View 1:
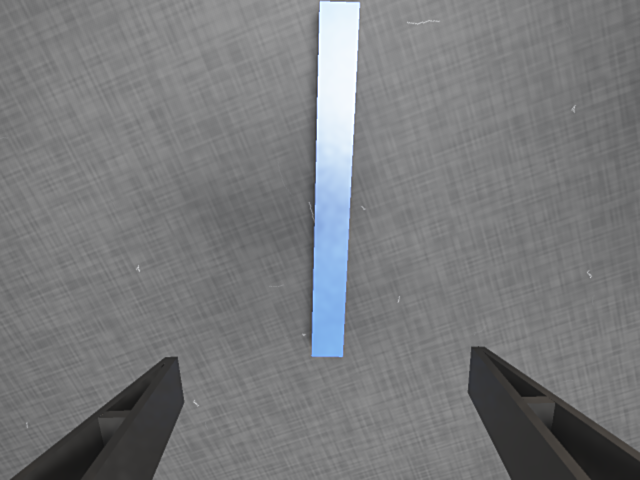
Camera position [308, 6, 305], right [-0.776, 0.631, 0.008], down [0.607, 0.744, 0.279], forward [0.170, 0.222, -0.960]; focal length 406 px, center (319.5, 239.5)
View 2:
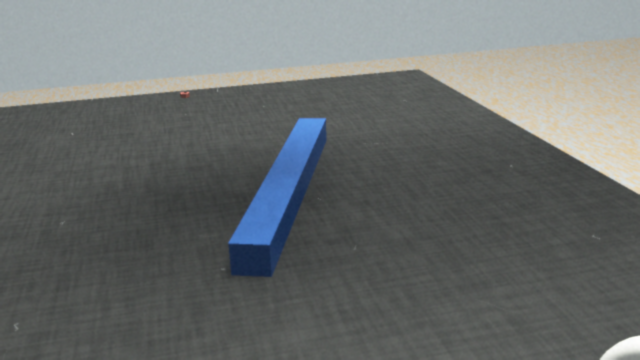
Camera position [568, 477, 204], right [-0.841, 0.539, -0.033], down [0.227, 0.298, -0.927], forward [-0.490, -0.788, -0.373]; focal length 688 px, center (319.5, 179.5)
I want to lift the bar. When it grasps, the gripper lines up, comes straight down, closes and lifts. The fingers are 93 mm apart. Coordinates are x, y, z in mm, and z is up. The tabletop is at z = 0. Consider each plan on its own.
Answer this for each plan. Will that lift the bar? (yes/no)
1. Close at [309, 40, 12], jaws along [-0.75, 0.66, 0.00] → yes
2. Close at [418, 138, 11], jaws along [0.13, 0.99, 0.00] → no
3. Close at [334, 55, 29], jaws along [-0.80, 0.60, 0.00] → no
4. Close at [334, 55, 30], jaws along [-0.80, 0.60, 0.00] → no
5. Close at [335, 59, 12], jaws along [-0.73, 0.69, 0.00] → yes
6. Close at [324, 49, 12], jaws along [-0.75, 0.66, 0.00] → yes
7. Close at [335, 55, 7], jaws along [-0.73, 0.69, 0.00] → yes
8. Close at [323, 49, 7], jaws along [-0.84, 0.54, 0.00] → yes
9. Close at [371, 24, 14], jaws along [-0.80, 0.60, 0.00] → no
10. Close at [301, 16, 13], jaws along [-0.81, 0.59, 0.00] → yes
